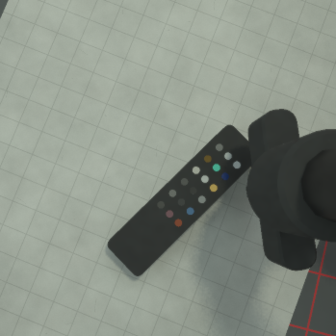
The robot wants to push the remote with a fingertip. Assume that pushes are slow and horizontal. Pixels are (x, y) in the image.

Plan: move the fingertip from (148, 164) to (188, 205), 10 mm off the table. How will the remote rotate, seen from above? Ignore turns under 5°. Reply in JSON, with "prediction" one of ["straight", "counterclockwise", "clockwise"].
{"prediction": "straight"}
